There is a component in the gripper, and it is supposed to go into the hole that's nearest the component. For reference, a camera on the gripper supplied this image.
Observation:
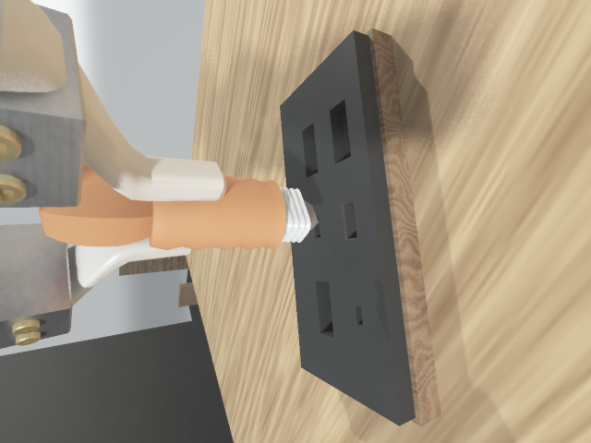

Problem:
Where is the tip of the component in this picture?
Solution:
(313, 216)
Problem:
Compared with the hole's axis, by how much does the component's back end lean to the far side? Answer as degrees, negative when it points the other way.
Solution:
1
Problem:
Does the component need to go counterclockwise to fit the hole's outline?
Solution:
No
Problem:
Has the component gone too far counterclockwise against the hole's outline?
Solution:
Yes
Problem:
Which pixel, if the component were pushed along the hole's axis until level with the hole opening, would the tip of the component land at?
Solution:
(349, 215)
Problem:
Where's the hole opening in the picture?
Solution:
(349, 220)
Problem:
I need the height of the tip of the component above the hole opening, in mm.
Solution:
15.8 mm
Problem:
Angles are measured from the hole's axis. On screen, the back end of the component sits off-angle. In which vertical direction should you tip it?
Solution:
Down
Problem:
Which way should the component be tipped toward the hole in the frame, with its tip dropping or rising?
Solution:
rising
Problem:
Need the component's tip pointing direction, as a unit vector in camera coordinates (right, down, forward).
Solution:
[0.88, 0.05, 0.48]
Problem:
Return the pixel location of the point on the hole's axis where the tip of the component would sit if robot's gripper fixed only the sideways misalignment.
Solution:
(313, 222)
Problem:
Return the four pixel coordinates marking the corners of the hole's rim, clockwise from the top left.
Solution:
(342, 204), (352, 202), (356, 237), (346, 239)
